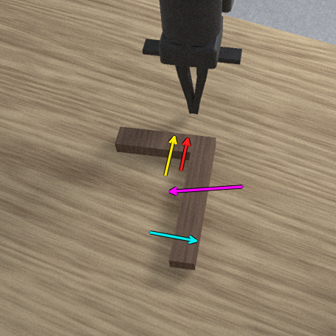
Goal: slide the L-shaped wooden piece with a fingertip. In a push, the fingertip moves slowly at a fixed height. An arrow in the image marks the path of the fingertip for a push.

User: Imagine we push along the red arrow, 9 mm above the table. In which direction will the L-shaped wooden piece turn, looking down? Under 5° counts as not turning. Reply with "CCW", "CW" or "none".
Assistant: none
